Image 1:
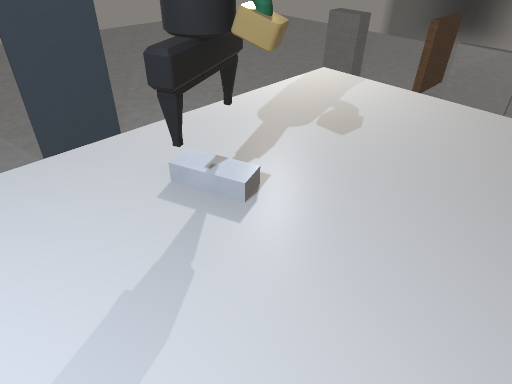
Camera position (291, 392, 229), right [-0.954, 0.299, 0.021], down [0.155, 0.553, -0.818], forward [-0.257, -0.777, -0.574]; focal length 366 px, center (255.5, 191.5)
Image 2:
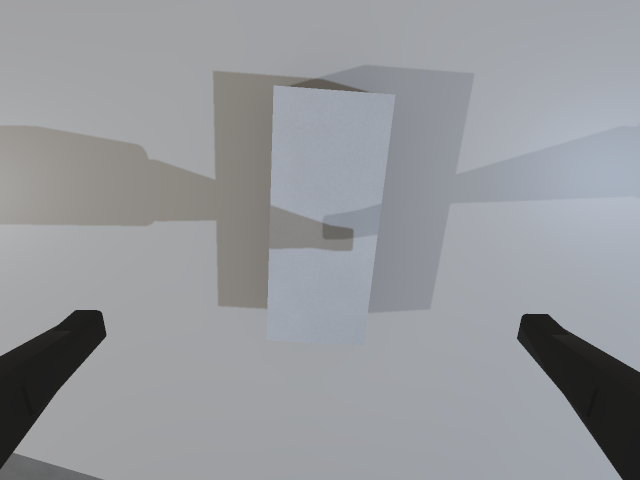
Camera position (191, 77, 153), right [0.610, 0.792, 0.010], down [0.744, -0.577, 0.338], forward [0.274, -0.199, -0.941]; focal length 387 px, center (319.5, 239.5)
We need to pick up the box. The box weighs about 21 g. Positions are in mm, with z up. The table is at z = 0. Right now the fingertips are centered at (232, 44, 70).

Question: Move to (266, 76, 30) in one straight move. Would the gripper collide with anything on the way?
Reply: No
